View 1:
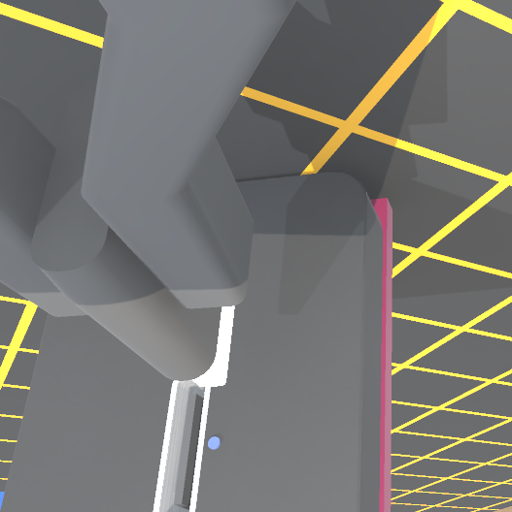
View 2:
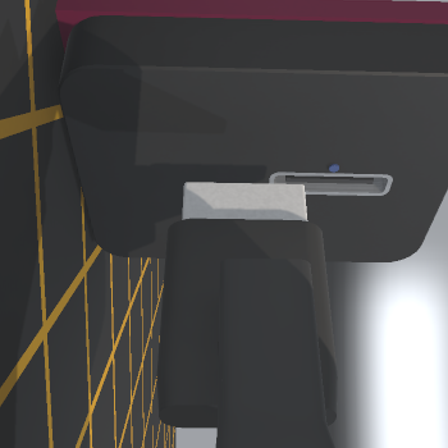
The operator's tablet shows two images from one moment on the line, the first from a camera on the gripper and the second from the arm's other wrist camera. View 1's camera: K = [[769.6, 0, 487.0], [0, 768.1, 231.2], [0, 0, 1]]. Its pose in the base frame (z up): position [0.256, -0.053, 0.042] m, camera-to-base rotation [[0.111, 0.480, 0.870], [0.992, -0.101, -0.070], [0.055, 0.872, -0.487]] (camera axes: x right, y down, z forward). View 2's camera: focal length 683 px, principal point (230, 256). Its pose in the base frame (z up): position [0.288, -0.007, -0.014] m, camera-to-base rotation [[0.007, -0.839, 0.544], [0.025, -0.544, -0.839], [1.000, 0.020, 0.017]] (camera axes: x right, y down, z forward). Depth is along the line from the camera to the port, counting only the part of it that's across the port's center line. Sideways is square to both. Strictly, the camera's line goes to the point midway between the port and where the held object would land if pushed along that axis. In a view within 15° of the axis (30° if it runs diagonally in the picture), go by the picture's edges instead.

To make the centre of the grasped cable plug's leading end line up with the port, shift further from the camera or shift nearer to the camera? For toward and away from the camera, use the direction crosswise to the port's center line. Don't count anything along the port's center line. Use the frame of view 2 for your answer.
Further

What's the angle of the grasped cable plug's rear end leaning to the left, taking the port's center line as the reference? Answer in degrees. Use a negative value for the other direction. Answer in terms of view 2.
-1

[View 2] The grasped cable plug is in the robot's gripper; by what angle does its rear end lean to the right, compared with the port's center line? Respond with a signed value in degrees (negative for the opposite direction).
1

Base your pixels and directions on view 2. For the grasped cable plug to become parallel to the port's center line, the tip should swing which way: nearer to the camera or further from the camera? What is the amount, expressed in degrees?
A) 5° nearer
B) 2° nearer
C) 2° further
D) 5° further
A

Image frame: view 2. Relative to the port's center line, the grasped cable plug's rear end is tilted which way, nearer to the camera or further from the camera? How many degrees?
5° nearer
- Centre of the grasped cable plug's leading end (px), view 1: (220, 320)
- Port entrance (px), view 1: (183, 445)
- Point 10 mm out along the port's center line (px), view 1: (153, 430)
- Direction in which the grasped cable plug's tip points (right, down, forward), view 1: [0.03, 0.48, 0.88]
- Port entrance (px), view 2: (330, 184)
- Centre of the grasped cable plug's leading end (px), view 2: (244, 190)
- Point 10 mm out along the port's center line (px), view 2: (333, 224)
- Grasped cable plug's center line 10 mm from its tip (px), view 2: (244, 231)
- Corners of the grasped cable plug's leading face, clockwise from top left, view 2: (183, 181), (304, 183), (302, 199), (184, 197)
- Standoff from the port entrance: 8.1 mm
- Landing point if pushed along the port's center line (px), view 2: (243, 157)
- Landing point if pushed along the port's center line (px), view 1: (239, 338)
